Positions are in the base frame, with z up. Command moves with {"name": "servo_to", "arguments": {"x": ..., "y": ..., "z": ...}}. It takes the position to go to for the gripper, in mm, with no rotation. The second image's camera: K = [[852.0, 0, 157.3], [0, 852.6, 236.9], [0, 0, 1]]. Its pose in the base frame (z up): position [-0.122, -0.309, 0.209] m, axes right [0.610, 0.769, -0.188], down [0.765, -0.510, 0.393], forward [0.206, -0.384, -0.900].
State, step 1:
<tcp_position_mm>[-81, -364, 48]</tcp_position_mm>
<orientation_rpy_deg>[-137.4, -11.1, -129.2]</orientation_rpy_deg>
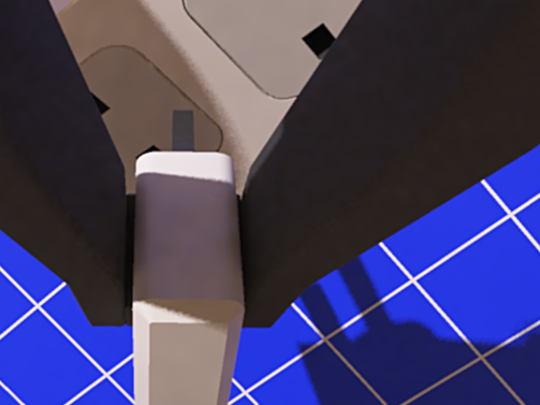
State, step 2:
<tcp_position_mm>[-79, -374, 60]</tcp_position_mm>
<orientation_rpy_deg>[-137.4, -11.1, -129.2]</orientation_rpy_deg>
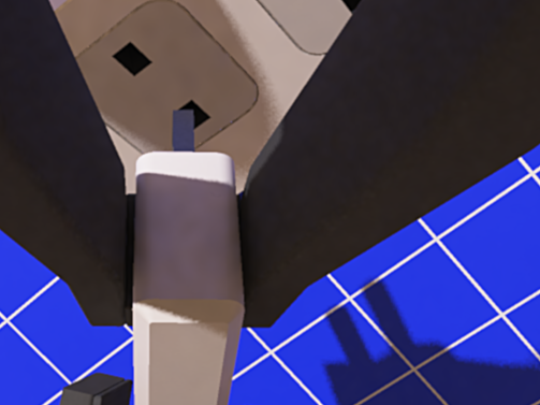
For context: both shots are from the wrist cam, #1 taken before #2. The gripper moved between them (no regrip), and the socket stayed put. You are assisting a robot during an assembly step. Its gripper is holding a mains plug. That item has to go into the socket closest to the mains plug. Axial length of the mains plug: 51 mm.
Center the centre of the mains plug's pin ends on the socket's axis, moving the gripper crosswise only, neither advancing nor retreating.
{"name": "servo_to", "arguments": {"x": -79, "y": -374, "z": 60}}

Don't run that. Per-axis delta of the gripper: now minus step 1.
[2, -10, 12]

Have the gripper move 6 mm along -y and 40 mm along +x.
{"name": "servo_to", "arguments": {"x": -39, "y": -380, "z": 60}}

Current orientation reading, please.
[-137.4, -11.1, -129.2]
